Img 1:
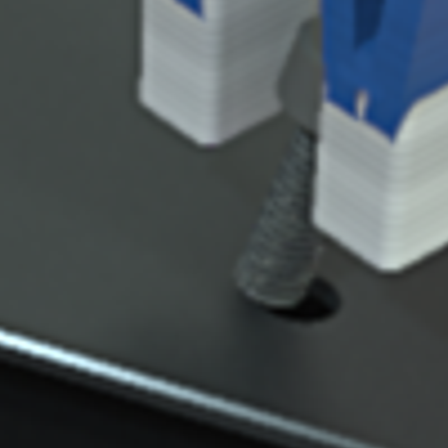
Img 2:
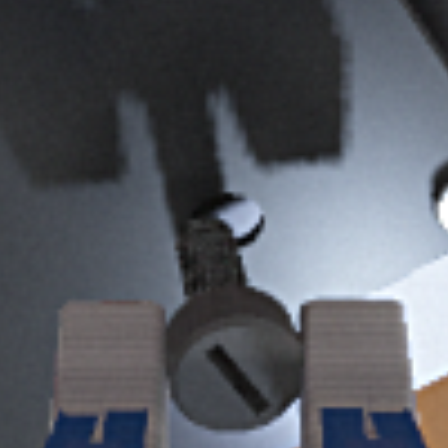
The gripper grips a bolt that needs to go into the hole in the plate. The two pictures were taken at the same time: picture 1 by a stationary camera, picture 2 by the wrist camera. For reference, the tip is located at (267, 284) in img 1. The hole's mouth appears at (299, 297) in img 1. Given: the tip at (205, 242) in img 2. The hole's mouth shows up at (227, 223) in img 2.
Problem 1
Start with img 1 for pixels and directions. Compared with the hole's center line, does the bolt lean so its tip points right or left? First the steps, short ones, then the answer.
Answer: Tip at (267, 284)
10 mm back along its center line: (311, 185)
If it were straight, that would be at (290, 185)
The difference has a component of 19.6 px right
At about 12.81 px/mm, that's 19.6 / 12.81 = 1.5 mm
Its back end leans asin(1.5 / 10) = 9° that way, so its tip points left
=> left
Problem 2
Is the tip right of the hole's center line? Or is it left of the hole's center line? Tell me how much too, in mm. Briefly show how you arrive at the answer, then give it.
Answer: Tip at (267, 284), hole at (299, 297)
Gap along the axis ≈ 0.6 mm
Pushed straight in, it lands at (266, 290)
Its miss has a component of 33.6 px left
Scale that way ≈ 12.41 px/mm
Offset = 33.6 / 12.41 = 2.7 mm
=> left, 2.7 mm
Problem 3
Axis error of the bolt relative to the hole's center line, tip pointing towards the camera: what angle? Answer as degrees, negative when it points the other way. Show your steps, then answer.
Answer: Tip at (267, 284)
10 mm back along its center line: (311, 185)
If it were straight, that would be at (290, 185)
The difference has a component of 5.6 px farther from the camera
At about 7.38 px/mm, that's 5.6 / 7.38 = 0.8 mm
Its back end leans asin(0.8 / 10) = 5° that way, so its tip points closer to the camera
=> 5
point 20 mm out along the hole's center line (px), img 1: (349, 93)
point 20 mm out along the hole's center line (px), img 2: (242, 368)
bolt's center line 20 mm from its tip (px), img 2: (233, 358)
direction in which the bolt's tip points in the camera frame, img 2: [-0.10, -0.42, 0.90]
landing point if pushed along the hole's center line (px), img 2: (205, 238)
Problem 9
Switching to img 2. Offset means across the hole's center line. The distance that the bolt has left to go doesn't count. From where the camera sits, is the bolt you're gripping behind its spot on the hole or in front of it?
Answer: Behind
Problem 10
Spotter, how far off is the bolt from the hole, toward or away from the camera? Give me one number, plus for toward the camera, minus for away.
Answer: -1.6 mm
